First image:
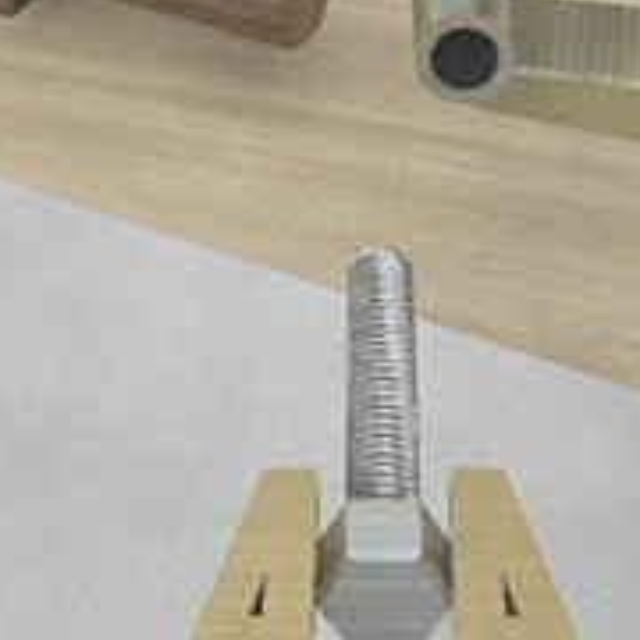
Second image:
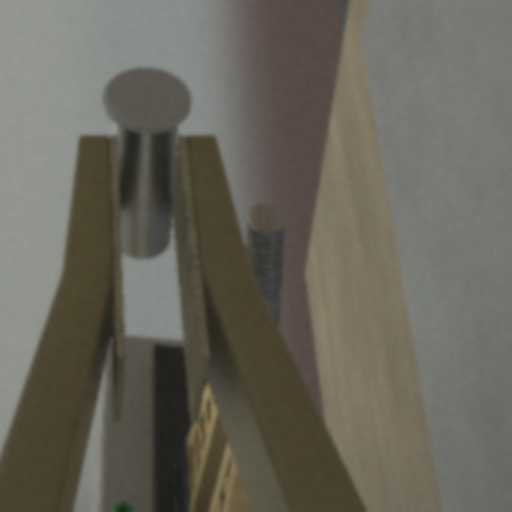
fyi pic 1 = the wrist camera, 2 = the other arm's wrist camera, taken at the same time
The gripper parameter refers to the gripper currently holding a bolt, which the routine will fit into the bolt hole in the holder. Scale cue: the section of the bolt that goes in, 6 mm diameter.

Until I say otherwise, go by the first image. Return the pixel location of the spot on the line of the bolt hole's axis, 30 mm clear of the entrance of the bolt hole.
(479, 241)

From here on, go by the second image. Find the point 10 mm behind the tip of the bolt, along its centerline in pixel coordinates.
(264, 260)

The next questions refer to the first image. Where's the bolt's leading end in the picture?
(380, 272)

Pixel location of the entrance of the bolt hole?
(464, 58)

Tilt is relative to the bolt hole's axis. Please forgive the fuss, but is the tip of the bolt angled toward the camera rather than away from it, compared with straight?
Yes

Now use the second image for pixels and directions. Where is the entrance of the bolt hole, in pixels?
(140, 234)

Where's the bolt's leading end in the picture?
(266, 216)

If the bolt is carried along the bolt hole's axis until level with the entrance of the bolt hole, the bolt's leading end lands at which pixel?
(267, 202)

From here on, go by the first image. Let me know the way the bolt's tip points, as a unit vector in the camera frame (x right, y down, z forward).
[-0.01, -0.39, 0.92]

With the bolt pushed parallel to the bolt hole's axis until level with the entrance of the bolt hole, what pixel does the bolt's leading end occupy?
(380, 253)

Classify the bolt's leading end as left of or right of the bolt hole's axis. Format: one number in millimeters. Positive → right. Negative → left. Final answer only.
-8

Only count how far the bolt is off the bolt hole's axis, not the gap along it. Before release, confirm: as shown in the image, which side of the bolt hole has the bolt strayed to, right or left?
Left

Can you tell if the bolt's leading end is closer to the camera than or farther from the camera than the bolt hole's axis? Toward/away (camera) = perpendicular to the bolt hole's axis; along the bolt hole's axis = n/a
farther

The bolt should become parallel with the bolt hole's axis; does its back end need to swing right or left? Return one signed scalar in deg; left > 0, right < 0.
0

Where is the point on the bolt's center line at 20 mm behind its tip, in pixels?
(382, 420)

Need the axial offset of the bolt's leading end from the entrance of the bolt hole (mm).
3

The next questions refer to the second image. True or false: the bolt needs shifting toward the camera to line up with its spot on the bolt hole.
True

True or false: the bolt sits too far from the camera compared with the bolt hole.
True
